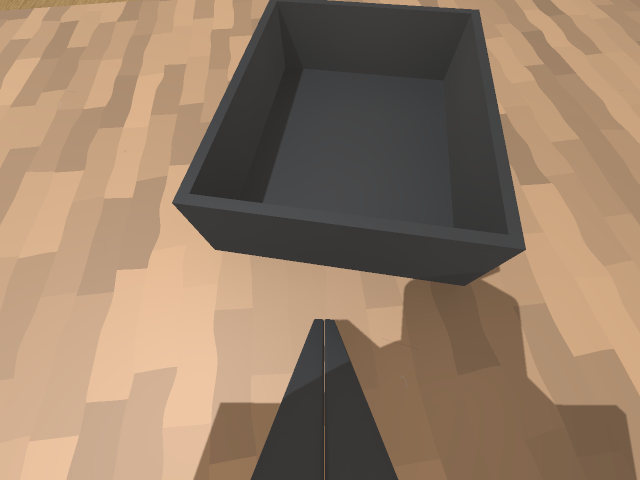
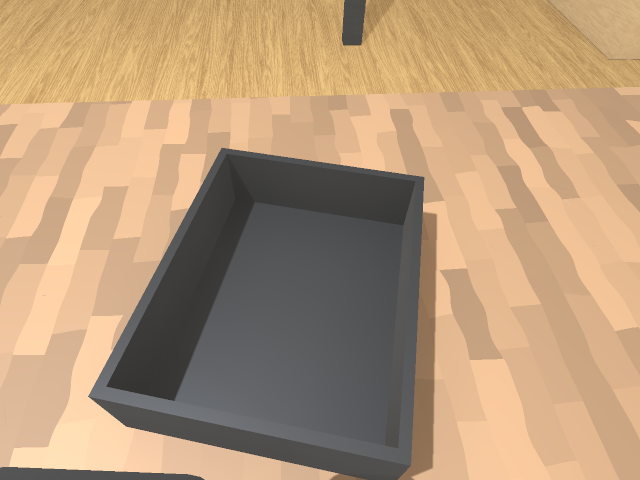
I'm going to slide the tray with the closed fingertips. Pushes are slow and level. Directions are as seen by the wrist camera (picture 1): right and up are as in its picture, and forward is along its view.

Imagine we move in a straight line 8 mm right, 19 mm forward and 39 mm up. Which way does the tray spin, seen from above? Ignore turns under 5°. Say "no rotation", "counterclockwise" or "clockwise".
no rotation

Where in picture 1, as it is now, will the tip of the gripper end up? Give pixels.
[342, 222]

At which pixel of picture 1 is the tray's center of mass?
[353, 132]

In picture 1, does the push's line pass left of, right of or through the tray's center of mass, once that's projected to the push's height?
Through it

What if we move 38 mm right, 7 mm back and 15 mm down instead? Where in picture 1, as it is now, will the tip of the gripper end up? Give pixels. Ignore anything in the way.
[451, 396]

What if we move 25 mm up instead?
[324, 260]

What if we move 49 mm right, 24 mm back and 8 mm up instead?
[531, 339]

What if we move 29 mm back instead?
[326, 384]

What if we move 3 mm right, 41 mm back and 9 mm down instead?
[344, 473]
